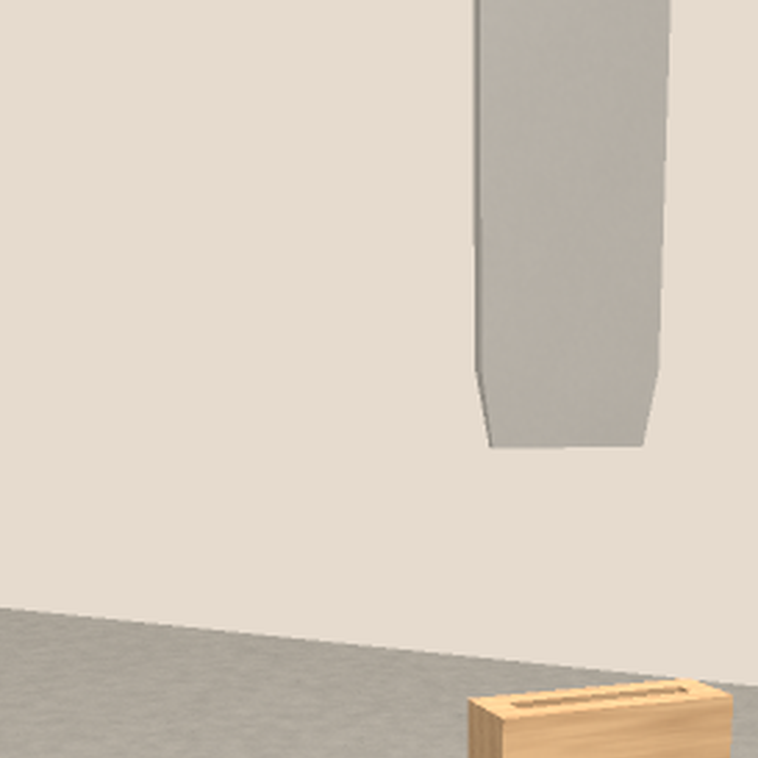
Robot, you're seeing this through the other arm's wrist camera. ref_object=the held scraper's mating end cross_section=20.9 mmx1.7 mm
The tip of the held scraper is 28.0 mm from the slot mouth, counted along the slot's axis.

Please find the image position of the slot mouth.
(602, 697)
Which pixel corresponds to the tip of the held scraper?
(568, 447)
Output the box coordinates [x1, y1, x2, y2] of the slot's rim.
[508, 686, 692, 708]
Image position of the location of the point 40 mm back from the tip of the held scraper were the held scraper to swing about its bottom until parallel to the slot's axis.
(574, 27)
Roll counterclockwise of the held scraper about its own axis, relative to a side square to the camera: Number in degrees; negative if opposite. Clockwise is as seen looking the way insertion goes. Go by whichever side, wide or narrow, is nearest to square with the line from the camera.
28
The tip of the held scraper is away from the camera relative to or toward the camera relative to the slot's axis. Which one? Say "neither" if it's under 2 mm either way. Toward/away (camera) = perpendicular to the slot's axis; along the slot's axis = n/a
Toward
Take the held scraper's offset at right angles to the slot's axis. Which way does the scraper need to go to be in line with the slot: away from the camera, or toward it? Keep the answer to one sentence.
It needs to go away from the camera.
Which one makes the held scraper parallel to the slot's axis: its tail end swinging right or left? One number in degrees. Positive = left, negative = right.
0
